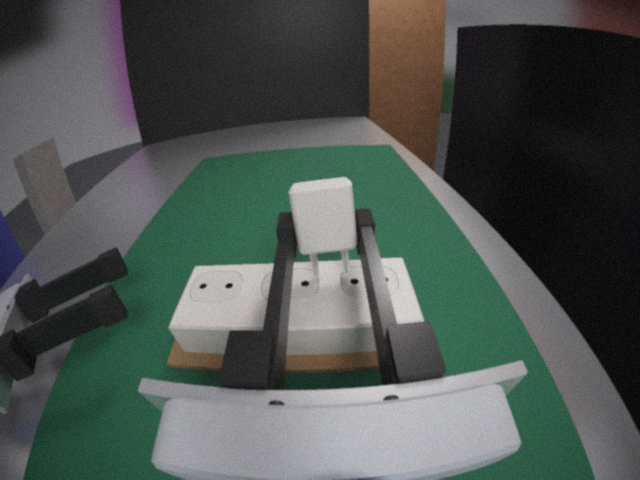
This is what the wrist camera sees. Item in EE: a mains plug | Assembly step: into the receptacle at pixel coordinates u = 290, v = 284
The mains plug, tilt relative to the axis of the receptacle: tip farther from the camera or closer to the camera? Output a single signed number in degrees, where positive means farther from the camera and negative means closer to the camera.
-13
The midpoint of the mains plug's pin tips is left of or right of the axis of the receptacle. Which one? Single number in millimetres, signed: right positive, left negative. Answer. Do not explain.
26.6
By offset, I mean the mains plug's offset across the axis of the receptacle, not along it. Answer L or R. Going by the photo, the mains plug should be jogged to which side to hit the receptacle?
L
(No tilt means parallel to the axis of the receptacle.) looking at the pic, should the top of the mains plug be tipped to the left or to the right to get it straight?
right
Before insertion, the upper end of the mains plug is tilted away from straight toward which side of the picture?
Left
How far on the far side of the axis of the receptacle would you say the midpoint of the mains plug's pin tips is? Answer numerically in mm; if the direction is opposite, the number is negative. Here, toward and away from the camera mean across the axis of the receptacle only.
3.4
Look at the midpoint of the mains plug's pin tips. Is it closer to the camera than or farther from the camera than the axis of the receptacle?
Farther
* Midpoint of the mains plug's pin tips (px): (331,273)
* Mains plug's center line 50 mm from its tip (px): (321,195)
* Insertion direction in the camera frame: [0.03, 0.80, 0.61]
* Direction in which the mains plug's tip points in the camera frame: [0.12, 0.90, 0.42]
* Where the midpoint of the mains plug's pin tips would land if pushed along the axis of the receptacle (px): (331,276)
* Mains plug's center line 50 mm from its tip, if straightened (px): (329,202)
